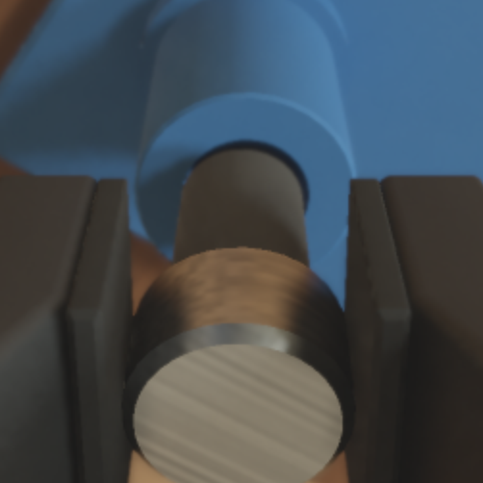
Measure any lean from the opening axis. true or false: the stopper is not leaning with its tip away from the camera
true
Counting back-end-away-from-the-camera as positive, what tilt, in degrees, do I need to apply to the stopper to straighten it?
-3 degrees
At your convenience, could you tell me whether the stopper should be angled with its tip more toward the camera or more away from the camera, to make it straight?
Away
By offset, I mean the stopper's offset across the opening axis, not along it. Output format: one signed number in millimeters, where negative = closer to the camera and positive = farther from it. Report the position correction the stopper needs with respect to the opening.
0.9
